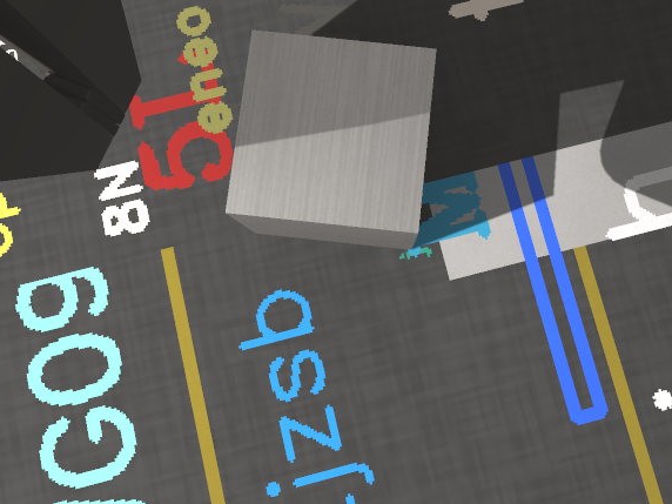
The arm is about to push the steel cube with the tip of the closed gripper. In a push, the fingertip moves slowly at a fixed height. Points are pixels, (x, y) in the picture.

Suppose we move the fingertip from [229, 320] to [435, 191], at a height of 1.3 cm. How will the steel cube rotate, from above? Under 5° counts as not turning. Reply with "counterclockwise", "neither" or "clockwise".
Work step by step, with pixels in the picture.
In the picture, it goes mostly right.
The center of mass is at [338, 149]. Projected to the push's height, it's at [339, 154].
The push's line passes below the center of mass.
Pushing right, below the center of mass, turns it counterclockwise.
Answer: counterclockwise
